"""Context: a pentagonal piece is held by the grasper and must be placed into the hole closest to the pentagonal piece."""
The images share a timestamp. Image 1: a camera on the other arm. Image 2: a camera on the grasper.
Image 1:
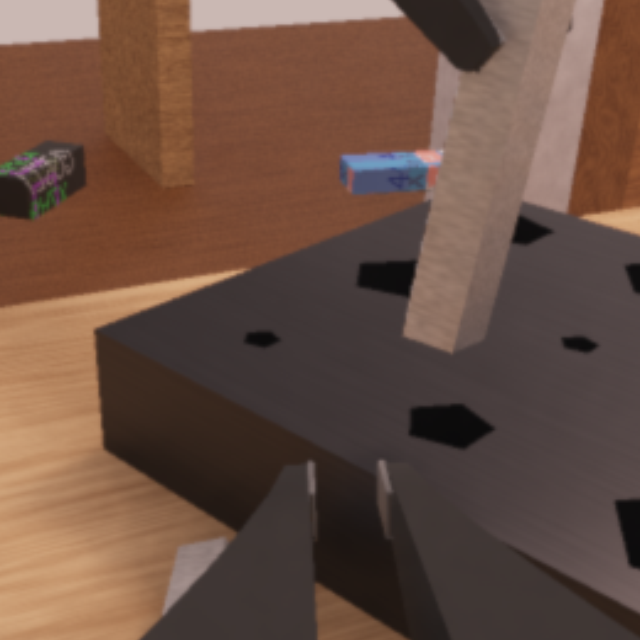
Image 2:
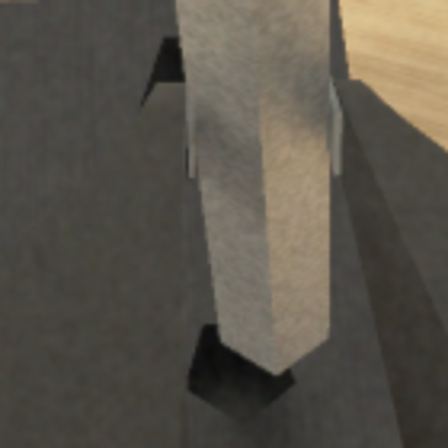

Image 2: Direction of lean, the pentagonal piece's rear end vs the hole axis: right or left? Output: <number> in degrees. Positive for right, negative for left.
-4.1
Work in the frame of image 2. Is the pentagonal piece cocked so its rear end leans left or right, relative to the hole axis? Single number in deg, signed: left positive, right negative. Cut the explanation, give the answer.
4.1
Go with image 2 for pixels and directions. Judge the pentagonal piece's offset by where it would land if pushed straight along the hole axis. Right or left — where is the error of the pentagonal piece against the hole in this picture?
Right
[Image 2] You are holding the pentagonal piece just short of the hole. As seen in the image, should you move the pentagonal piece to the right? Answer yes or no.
No
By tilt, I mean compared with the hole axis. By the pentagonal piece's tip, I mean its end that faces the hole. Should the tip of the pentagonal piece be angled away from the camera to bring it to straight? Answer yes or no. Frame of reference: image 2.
yes
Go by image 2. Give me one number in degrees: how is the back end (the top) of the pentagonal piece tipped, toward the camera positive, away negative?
-4.9°
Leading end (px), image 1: (440, 331)
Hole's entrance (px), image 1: (448, 424)
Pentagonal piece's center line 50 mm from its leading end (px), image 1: (501, 80)
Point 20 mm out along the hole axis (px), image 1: (458, 341)
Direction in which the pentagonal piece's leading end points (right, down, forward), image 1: [-0.12, 0.83, 0.54]
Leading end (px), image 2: (273, 323)
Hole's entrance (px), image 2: (239, 368)
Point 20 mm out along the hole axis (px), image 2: (241, 325)
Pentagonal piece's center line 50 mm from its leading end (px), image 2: (262, 146)
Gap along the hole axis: 2.36 cm
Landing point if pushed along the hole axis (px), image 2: (268, 374)
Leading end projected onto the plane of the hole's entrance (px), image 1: (428, 430)
